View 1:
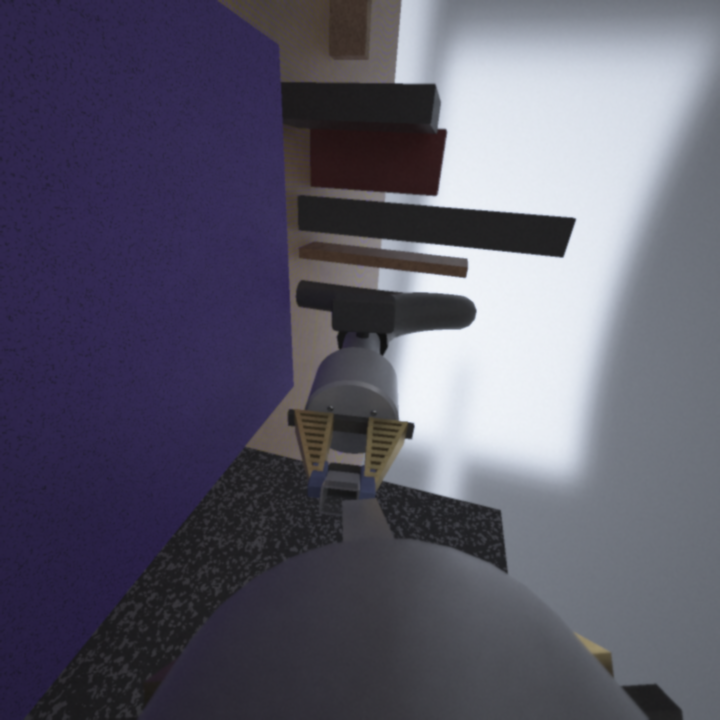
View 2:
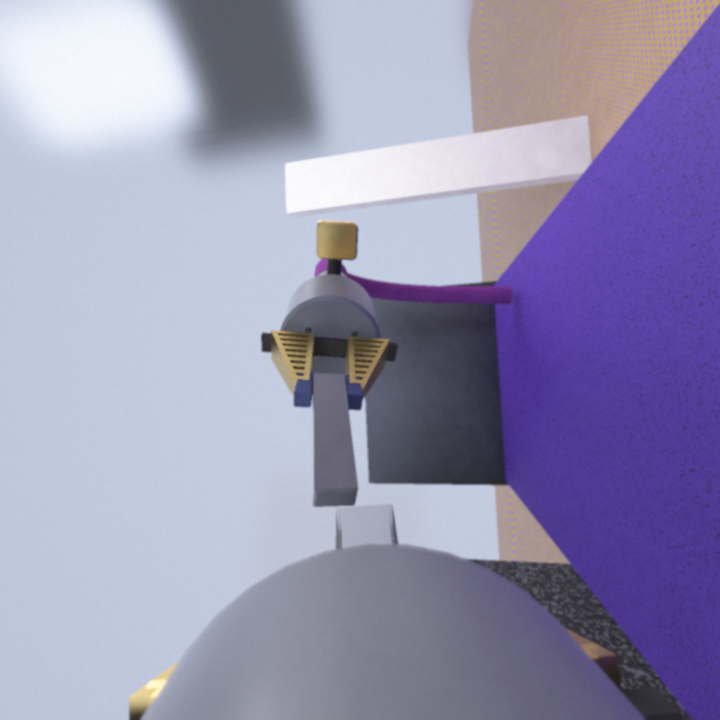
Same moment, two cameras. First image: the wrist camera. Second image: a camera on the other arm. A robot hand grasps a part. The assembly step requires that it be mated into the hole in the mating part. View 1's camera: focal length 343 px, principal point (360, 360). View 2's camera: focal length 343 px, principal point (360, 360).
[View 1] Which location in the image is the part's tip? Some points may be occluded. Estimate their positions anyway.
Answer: (359, 510)
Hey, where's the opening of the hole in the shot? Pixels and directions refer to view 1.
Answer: (339, 501)
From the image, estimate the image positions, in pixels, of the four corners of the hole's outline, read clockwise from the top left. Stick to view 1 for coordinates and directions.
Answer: (323, 487), (357, 491), (355, 515), (320, 511)
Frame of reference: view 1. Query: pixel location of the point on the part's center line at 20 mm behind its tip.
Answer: (362, 522)
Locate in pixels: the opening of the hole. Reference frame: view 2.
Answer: (365, 518)
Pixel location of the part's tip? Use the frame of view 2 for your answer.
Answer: (335, 499)
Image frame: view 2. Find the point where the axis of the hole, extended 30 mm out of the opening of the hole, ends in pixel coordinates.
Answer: (361, 460)
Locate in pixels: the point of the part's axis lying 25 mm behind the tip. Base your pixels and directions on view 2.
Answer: (332, 453)
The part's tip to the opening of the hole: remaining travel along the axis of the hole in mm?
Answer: 10.2 mm
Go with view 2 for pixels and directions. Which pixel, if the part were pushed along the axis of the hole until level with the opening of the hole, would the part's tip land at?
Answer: (335, 521)
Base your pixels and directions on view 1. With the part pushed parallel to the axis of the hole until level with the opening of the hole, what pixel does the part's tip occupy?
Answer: (359, 504)
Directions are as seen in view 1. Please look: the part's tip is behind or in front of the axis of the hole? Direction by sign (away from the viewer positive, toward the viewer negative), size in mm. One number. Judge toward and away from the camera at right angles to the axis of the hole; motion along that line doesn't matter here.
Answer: 0.4
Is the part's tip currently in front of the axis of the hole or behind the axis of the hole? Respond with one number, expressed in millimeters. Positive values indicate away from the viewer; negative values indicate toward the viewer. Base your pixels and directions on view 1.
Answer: 0.4
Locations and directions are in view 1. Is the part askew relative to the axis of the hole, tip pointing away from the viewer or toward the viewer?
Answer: Away
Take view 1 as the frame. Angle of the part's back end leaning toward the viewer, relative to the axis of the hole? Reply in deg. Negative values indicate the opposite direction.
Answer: 4
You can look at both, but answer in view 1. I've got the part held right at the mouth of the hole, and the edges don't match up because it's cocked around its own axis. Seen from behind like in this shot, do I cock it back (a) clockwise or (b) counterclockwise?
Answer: a
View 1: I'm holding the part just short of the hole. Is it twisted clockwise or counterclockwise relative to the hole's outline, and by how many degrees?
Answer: Counterclockwise, 10 degrees.
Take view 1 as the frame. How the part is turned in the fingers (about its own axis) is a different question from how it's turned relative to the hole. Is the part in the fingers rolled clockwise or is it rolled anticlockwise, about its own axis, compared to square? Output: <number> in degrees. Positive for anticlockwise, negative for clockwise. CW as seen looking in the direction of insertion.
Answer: 0
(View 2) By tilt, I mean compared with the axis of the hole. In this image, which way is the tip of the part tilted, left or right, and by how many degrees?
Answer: Right, 4 degrees
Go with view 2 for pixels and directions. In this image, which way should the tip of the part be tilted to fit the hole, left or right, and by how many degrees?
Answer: Left, 4 degrees
